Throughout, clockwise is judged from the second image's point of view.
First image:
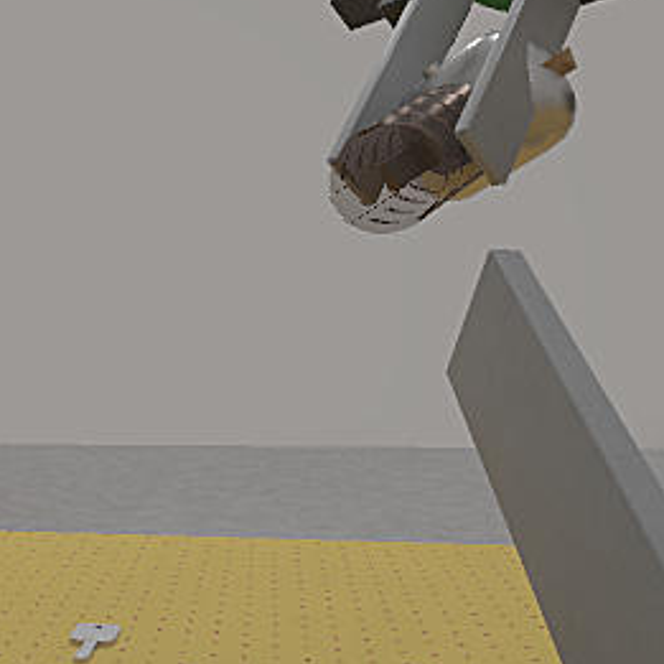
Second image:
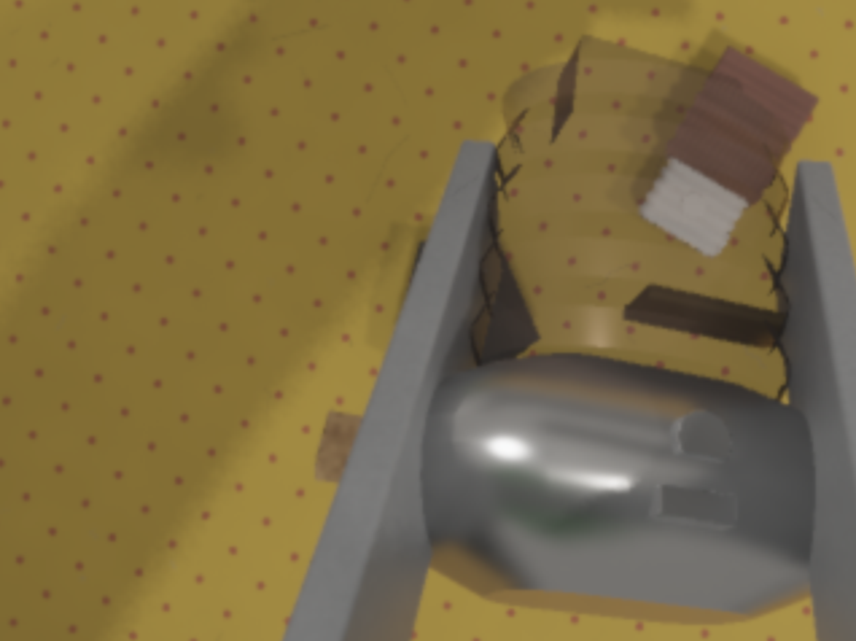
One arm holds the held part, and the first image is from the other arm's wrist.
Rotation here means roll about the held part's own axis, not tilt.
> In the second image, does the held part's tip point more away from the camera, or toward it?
Away
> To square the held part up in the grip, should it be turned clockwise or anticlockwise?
Anticlockwise
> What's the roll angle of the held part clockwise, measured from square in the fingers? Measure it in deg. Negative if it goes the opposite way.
21
